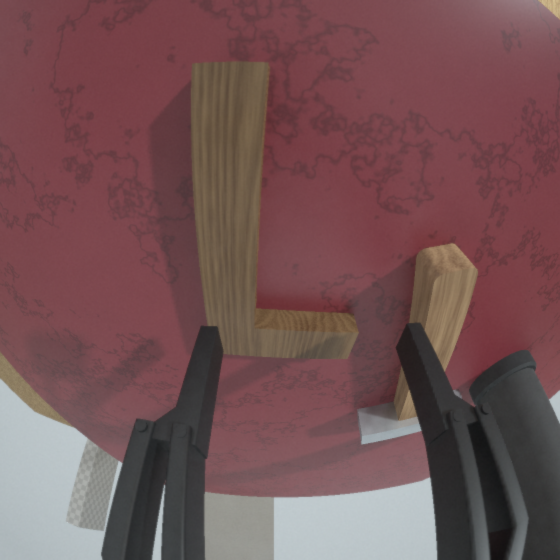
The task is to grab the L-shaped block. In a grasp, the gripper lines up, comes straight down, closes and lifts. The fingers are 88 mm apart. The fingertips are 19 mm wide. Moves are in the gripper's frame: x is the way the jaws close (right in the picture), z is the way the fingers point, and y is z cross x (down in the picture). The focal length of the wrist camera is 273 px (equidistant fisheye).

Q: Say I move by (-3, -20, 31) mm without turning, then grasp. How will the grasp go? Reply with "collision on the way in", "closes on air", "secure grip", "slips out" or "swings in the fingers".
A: collision on the way in

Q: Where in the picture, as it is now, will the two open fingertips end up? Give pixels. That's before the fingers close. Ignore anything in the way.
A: (219, 267) and (387, 267)

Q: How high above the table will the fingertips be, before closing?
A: 3 mm

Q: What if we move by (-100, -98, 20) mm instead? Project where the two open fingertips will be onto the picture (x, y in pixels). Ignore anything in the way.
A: (19, 157) and (168, 112)

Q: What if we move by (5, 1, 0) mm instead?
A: (230, 340) and (408, 336)
